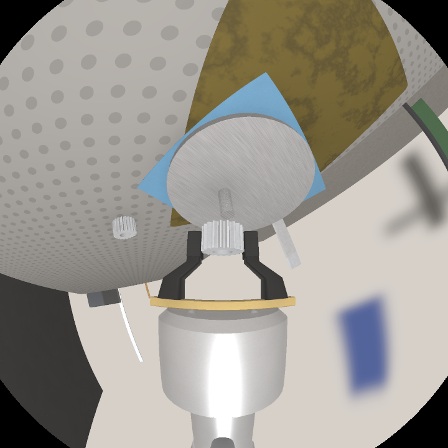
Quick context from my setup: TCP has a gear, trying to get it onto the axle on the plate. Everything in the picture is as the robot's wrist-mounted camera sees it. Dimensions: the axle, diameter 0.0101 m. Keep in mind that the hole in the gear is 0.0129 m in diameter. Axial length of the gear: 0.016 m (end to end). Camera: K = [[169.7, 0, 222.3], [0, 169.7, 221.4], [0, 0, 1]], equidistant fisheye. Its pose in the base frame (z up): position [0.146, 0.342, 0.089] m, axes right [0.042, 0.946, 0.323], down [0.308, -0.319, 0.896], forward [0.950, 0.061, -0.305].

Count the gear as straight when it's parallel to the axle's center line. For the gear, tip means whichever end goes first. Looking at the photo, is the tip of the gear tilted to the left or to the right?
To the right.

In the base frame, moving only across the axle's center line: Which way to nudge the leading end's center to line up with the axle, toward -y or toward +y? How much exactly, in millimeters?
+y, 4 mm

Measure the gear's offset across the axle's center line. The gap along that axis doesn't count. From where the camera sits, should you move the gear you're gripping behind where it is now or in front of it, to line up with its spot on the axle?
Behind

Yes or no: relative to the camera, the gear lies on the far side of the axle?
No

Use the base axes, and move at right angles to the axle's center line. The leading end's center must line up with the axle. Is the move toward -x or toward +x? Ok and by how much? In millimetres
+x, 2 mm

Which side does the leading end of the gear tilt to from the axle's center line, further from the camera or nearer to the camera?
nearer

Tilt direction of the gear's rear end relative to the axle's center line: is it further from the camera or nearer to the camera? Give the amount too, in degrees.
further, 13.6°

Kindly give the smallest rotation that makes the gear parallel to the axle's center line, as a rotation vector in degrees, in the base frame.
[-6, -13, -5]

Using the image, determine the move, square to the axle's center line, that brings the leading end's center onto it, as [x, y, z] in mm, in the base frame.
[2.0, 4.3, 1.6]

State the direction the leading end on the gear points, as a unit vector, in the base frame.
[0.07, 0.32, -0.95]
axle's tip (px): [227, 215]
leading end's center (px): [222, 227]
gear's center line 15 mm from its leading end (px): [222, 249]
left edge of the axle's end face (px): [220, 216]
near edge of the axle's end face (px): [227, 210]
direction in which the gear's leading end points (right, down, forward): [0.00, -0.93, 0.37]
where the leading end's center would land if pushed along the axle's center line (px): [220, 214]
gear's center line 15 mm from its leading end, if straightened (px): [224, 247]
